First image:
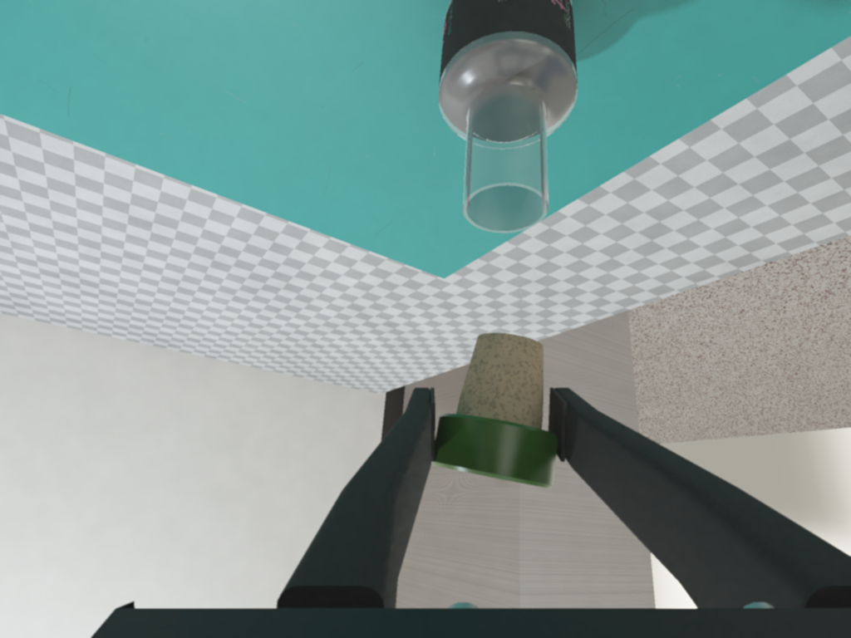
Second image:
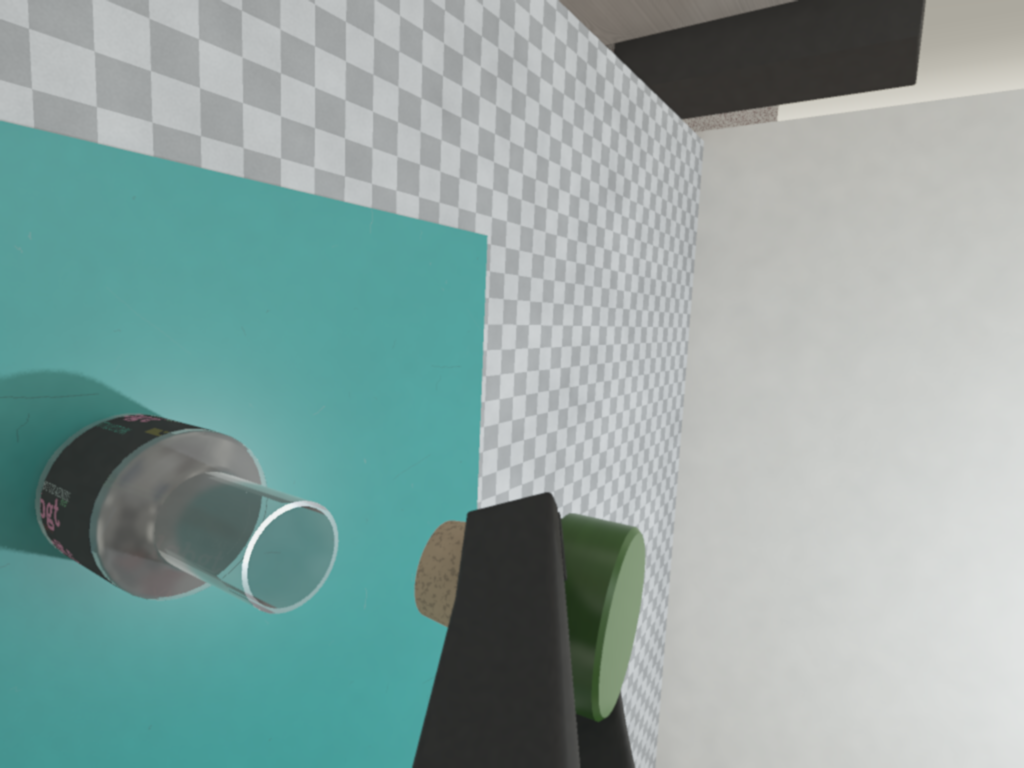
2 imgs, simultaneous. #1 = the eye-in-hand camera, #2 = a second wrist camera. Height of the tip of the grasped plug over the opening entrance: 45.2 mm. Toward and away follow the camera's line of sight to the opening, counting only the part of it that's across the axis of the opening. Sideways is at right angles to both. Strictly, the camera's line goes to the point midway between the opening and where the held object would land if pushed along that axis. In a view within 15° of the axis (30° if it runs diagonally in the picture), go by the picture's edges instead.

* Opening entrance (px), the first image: x=505, y=209
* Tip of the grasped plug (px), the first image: x=509, y=342
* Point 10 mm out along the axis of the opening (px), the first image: x=504, y=234
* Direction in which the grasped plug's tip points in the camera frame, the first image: [0.19, -0.95, 0.27]
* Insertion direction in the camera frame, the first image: [0.07, -0.92, 0.38]
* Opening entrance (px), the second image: x=293, y=556
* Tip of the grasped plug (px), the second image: x=441, y=567
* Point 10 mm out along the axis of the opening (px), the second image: x=318, y=566
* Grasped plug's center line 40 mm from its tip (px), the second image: x=613, y=617
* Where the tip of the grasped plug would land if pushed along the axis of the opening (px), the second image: x=312, y=522
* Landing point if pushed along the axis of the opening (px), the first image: x=510, y=225
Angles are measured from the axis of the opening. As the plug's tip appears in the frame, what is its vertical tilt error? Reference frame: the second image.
Tip tilted down
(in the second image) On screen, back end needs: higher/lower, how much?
Lower, 3°
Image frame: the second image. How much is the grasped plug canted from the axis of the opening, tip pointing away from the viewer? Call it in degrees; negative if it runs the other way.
-9
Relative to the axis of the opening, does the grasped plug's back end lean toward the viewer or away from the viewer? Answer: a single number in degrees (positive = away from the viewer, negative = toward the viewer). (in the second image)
9
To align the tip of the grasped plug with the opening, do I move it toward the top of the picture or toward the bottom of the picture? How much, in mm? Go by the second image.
Down, 9.6 mm
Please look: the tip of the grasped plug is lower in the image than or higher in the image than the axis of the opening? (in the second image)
Higher
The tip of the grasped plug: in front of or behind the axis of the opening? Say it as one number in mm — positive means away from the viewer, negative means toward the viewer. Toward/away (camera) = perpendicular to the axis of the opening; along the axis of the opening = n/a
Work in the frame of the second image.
0.6
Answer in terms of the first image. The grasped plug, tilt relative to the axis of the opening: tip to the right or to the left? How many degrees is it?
Right, 8°
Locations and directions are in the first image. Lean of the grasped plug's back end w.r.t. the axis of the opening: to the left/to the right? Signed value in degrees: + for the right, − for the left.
-8
